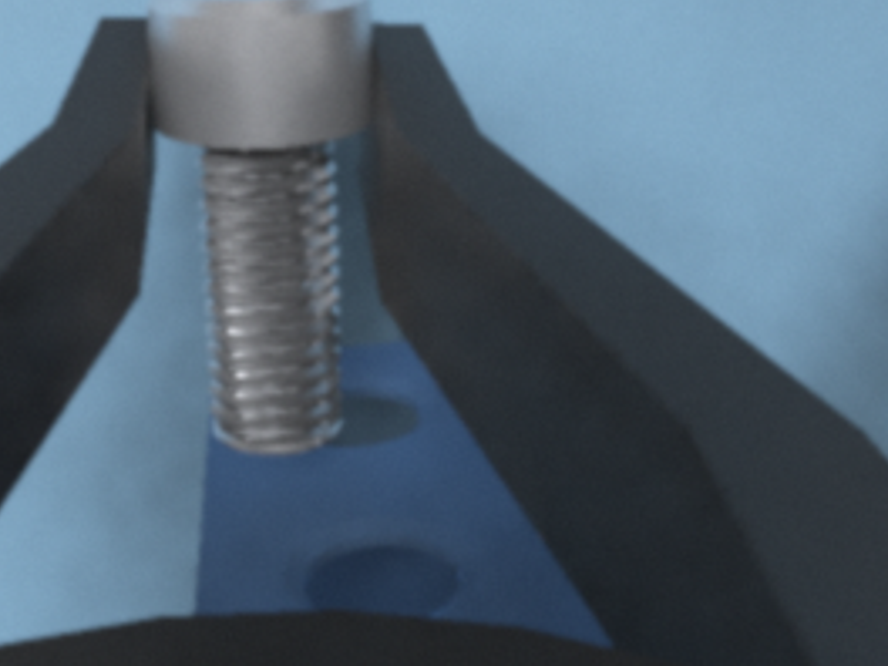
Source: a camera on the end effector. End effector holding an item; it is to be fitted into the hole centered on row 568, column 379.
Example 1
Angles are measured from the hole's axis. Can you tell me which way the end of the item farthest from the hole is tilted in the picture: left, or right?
Right
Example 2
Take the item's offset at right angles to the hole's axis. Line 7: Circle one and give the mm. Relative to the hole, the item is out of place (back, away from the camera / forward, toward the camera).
Back, away from the camera, 18.1 mm
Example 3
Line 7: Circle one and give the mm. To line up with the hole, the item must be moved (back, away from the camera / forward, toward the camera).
Forward, toward the camera, 18.1 mm
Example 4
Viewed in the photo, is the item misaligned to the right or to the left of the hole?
Left
